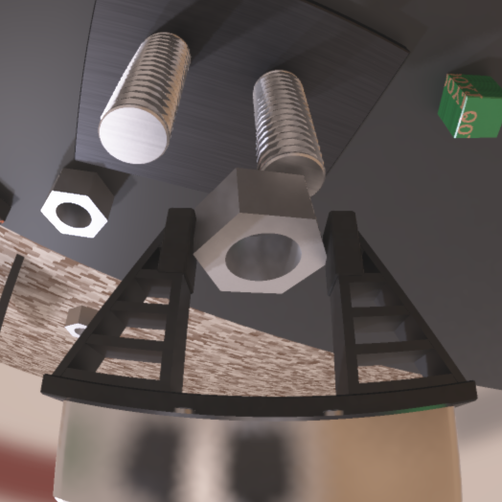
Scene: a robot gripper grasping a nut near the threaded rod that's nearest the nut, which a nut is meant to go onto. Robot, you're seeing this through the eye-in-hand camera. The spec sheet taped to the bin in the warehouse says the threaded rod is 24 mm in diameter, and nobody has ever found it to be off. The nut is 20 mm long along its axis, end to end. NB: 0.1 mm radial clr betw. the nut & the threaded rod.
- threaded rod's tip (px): [292, 180]
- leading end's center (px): [257, 213]
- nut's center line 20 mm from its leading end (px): [263, 257]
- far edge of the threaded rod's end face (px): [293, 202]
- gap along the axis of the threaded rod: 4.3 mm
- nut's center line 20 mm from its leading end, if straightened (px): [260, 260]
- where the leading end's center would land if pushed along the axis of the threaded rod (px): [257, 204]
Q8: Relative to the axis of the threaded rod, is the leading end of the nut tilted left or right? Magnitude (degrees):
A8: left, 3.1 degrees
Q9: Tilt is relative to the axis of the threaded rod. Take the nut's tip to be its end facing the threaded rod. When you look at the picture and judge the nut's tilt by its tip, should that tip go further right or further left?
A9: The tip should go further right.
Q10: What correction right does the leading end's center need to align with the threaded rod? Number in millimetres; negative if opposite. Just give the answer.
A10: +13.0
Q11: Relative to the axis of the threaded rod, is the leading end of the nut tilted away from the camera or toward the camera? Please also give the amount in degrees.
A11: away, 2.9 degrees
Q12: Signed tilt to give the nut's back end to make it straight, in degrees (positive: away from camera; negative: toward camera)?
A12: +2.9°
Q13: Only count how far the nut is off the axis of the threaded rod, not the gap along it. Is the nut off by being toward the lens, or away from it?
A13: Away from the lens, 10.2 mm.
